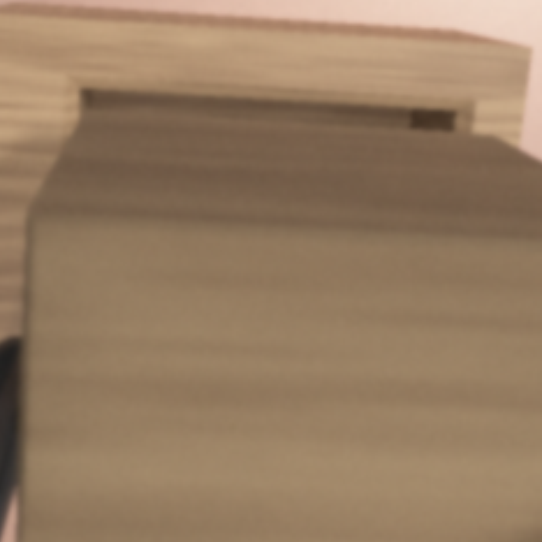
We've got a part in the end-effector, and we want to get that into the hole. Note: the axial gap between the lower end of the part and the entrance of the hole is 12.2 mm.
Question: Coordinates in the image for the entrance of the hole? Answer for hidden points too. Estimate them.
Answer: (259, 237)
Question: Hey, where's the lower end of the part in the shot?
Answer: (277, 262)
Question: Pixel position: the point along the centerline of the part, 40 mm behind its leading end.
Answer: (331, 412)
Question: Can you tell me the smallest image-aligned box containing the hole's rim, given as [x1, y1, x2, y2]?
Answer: [66, 89, 461, 375]
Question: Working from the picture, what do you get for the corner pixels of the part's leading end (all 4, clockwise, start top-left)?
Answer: (90, 114), (484, 138), (452, 401), (78, 381)
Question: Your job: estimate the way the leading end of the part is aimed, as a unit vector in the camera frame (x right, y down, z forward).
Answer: [-0.01, -0.17, 0.98]
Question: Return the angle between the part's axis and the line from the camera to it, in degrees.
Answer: 20°
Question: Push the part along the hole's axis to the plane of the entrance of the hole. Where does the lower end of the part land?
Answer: (267, 234)
